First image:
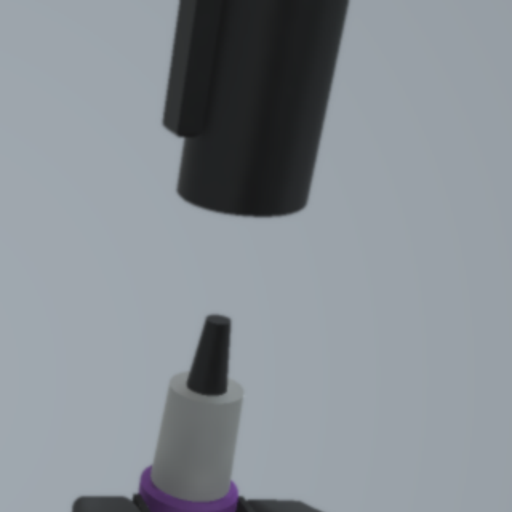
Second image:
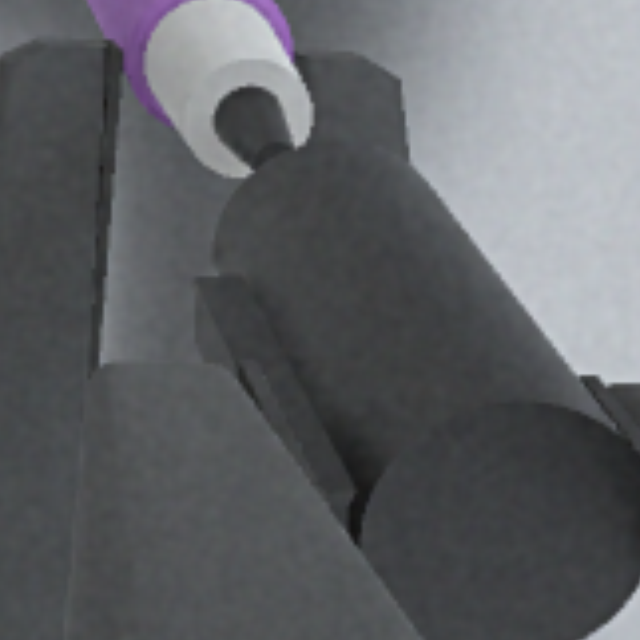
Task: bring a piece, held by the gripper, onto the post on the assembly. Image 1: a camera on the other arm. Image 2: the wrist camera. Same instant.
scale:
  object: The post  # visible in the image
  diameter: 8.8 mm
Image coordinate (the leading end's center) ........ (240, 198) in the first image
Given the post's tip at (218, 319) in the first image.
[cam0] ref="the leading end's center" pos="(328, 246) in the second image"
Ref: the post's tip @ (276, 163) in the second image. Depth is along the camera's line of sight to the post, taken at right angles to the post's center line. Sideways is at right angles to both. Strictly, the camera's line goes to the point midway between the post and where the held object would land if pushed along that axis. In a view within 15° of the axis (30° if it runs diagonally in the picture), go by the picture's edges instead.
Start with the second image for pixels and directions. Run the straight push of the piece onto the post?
Yes. It's lined up and straight, so guide it straight on.
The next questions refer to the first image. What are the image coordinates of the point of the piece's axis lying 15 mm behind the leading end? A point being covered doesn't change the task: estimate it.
(267, 46)
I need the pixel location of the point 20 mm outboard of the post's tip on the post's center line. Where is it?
(251, 133)
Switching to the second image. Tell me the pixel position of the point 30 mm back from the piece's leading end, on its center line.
(485, 497)
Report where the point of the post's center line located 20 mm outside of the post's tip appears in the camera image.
(357, 293)
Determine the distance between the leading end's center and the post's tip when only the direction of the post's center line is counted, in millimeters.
13.3 mm
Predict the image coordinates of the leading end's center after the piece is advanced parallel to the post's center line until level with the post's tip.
(276, 163)
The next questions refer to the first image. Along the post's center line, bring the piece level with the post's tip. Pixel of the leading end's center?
(218, 319)
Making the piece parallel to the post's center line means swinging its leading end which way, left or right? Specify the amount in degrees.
0°
